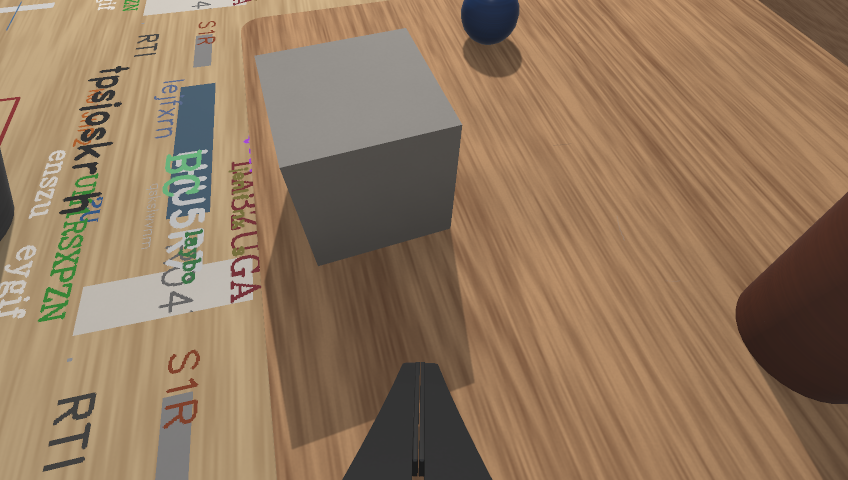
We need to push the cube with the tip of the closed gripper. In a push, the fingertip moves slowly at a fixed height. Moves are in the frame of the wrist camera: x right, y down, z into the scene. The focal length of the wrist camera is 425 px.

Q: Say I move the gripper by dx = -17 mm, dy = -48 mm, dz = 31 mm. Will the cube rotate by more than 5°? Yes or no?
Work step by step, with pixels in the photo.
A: The push goes from (420, 368) to (376, 211).
In the photo, it goes mostly up.
The center of mass is at (361, 149). Projected to the push's height, it's at (364, 175).
The push's line passes through the center of mass.
Pushing up, through the center of mass, slides it with almost no turn.
Answer: No

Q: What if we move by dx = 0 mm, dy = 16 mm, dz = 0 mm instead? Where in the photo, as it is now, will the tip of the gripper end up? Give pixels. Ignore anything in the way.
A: (420, 421)

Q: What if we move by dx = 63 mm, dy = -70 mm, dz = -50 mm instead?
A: (777, 57)
